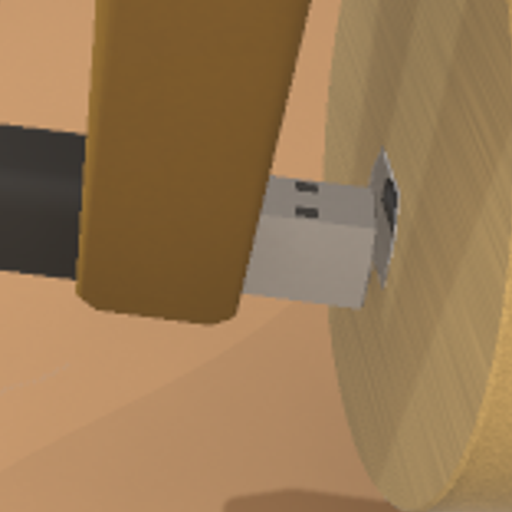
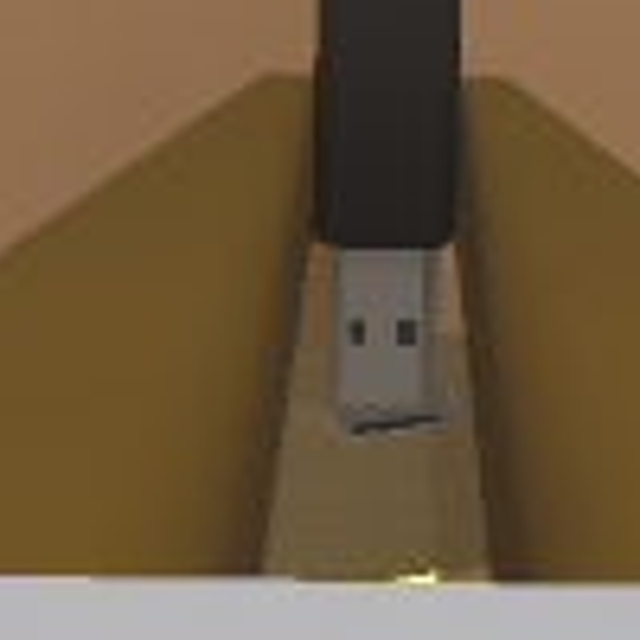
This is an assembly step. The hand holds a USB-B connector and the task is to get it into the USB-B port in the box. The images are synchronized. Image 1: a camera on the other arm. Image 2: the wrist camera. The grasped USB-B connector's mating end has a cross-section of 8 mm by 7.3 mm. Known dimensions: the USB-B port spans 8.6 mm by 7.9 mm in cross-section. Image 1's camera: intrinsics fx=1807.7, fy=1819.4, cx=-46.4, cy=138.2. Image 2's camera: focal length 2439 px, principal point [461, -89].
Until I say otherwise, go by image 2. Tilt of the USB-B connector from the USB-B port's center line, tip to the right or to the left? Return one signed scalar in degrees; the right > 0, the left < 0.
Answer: -9
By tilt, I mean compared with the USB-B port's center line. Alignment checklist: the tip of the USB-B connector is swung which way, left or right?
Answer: left
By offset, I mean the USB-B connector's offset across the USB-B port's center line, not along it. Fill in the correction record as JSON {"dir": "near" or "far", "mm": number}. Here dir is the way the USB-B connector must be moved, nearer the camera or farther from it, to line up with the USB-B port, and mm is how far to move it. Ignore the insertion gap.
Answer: {"dir": "near", "mm": 3}
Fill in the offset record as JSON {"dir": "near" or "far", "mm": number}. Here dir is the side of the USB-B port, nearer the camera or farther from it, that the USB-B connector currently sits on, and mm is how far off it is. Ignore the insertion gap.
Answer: {"dir": "far", "mm": 3}
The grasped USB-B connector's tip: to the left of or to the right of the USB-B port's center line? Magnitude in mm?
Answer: Left, 1 mm
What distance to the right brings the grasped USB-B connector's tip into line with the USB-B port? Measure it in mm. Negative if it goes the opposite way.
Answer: 1
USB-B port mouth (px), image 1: [381, 212]
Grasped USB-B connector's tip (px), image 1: [369, 244]
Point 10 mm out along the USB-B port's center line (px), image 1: [260, 208]
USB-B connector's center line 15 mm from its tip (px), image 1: [187, 220]
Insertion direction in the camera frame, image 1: [1.00, 0.04, 0.03]
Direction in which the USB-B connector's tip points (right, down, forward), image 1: [0.99, 0.12, -0.09]
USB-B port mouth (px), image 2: [393, 413]
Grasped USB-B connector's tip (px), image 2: [379, 394]
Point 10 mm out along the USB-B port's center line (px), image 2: [375, 278]
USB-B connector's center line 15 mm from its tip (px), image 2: [384, 192]
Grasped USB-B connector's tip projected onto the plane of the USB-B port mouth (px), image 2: [381, 403]
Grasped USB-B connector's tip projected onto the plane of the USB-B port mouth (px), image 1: [378, 244]
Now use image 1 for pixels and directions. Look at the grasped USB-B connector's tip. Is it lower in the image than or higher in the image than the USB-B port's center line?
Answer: Lower
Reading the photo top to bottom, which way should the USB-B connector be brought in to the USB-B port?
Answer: Toward the top
